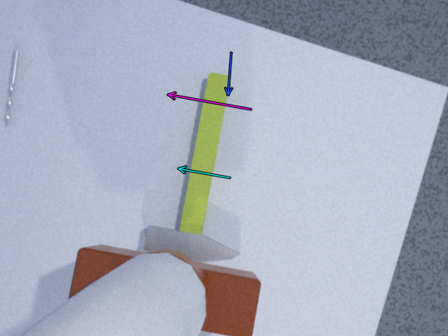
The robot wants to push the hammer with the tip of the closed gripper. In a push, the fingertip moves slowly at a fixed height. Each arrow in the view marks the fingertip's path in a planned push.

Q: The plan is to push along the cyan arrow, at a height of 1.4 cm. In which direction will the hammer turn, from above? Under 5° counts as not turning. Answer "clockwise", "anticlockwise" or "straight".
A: anticlockwise
